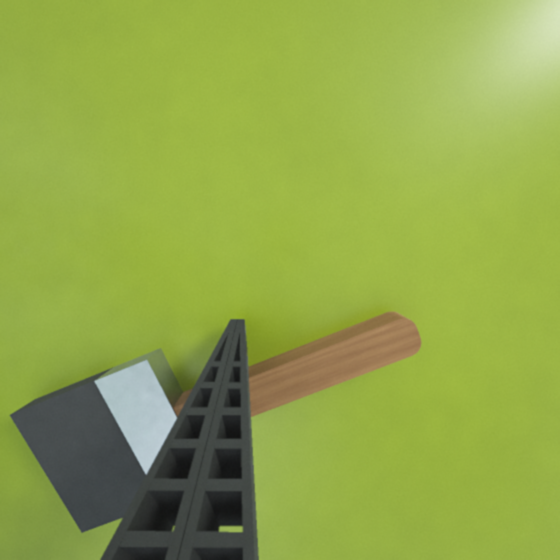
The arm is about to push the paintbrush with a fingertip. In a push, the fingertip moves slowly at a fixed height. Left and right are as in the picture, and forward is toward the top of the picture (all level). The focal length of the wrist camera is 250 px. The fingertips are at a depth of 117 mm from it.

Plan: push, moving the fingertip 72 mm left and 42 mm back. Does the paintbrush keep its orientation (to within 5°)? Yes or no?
No

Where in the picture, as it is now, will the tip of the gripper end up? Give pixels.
(95, 415)

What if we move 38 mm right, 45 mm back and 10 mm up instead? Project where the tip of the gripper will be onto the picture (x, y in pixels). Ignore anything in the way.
(320, 436)

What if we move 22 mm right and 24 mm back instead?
(286, 379)

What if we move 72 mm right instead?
(392, 332)

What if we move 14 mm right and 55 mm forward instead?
(267, 211)
